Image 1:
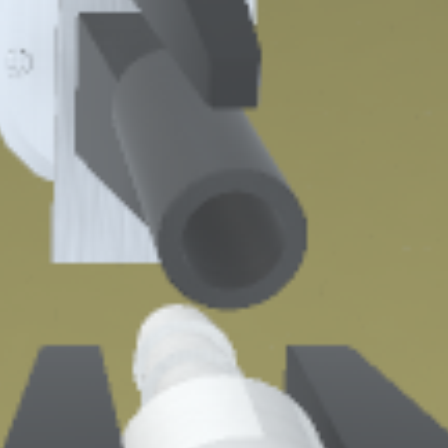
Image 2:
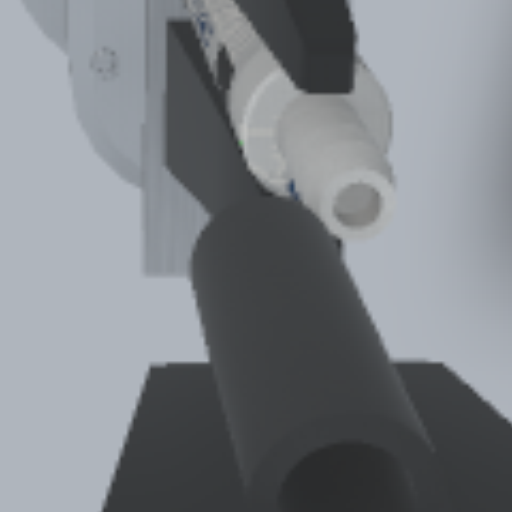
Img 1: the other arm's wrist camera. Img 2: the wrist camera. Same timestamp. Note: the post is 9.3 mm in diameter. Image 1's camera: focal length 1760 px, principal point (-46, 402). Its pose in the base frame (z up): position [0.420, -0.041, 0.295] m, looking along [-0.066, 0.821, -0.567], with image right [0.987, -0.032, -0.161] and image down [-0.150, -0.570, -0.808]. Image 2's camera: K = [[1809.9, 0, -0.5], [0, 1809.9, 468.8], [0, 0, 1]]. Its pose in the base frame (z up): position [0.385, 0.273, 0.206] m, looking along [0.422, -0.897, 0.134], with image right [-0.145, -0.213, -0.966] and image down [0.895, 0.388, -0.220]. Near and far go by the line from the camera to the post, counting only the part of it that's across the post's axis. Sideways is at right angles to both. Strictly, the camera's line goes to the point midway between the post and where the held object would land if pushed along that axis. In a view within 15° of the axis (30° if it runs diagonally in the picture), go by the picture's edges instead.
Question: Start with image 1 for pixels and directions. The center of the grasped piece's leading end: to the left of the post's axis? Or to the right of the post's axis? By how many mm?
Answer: Right, 8.3 mm
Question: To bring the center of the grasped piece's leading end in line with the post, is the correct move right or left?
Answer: Left
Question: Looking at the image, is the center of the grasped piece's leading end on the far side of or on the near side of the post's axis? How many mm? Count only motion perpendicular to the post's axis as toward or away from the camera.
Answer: Near side, 6.5 mm
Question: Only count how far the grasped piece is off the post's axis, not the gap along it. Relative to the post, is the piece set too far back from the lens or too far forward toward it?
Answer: Too far forward toward the lens, 6.5 mm.
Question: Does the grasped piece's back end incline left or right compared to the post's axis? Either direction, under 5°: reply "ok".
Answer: ok
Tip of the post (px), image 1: (176, 340)
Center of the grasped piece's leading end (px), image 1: (232, 241)
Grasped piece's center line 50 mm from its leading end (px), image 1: (172, 110)
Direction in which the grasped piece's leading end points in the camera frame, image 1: [0.00, 0.40, -0.92]
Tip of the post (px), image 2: (357, 205)
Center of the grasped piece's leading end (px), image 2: (263, 265)
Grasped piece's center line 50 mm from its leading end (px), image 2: (341, 490)
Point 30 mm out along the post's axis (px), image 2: (416, 313)
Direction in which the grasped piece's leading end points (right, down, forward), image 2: [0.02, -0.42, 0.91]
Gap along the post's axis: 2.4 mm
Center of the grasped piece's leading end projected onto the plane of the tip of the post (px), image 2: (260, 257)
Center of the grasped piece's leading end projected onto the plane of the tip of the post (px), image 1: (236, 249)
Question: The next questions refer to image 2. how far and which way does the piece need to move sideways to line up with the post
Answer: 10.5 mm right
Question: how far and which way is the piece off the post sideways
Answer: 10.5 mm left
